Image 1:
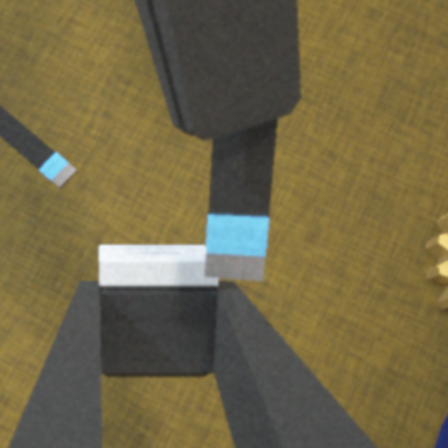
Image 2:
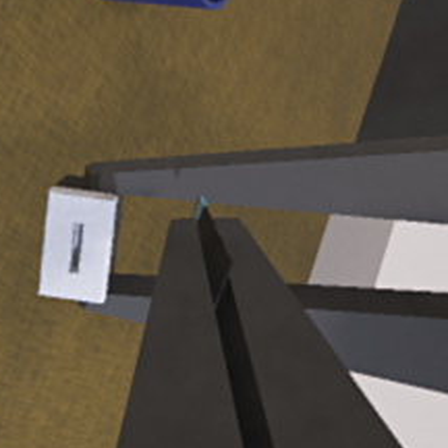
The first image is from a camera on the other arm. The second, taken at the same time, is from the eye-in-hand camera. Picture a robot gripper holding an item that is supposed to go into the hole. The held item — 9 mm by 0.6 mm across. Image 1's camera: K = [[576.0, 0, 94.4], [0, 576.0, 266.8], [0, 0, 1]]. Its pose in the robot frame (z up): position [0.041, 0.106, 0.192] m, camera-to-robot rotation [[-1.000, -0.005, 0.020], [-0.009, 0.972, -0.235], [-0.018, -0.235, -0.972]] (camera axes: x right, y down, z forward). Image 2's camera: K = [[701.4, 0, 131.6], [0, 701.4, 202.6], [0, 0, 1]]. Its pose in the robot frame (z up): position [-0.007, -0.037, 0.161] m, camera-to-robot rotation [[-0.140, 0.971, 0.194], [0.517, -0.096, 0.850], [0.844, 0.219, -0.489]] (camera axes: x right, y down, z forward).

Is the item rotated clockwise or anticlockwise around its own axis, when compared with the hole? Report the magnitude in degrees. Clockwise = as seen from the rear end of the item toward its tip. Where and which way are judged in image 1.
Clockwise, 13°
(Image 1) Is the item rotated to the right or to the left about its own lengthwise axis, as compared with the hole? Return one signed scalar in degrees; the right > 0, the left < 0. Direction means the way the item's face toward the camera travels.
-13
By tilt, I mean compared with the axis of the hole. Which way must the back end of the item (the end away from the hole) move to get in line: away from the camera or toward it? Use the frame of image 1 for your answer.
Away from the camera
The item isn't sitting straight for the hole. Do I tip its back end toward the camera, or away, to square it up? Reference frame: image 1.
Away
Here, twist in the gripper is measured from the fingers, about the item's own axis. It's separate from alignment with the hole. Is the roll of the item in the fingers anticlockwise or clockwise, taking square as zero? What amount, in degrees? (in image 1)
Clockwise, 21°
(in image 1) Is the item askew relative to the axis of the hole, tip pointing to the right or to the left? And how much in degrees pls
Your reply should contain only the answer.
Left, 1°
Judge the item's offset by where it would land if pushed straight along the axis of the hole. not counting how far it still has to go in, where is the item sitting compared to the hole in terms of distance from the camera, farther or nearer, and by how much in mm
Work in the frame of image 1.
nearer, 20.3 mm
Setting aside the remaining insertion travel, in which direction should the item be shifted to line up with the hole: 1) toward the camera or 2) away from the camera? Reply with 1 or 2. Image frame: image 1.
2
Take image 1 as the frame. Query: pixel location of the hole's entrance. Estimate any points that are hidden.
[155, 251]
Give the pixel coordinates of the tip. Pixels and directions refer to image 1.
[233, 278]
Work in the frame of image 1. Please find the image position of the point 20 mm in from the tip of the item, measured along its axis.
[243, 148]
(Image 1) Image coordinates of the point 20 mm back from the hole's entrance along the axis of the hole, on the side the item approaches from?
[158, 146]
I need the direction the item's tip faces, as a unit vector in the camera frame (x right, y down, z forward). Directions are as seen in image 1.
[0.00, 0.95, 0.30]
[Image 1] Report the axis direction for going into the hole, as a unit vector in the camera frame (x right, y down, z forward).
[0.00, 0.97, 0.23]
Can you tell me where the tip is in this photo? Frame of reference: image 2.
[192, 215]
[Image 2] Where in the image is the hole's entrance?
[75, 247]
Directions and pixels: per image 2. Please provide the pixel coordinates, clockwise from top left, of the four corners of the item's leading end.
[198, 194], [201, 195], [185, 236], [182, 235]
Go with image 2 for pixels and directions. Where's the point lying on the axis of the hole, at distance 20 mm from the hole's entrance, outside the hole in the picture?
[57, 276]
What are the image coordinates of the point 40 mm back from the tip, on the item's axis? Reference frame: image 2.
[214, 275]
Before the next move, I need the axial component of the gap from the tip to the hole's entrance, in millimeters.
0.3 mm
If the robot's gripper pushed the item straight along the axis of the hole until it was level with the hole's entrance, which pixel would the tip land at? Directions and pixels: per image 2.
[192, 215]
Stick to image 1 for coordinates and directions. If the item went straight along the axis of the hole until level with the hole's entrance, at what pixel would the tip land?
[233, 280]
